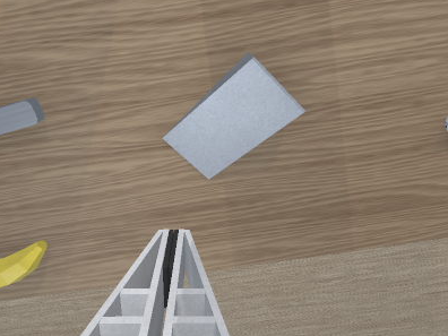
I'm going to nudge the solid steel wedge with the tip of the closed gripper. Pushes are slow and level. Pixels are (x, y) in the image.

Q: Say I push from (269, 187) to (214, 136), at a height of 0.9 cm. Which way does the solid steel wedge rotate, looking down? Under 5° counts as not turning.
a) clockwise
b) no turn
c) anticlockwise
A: a
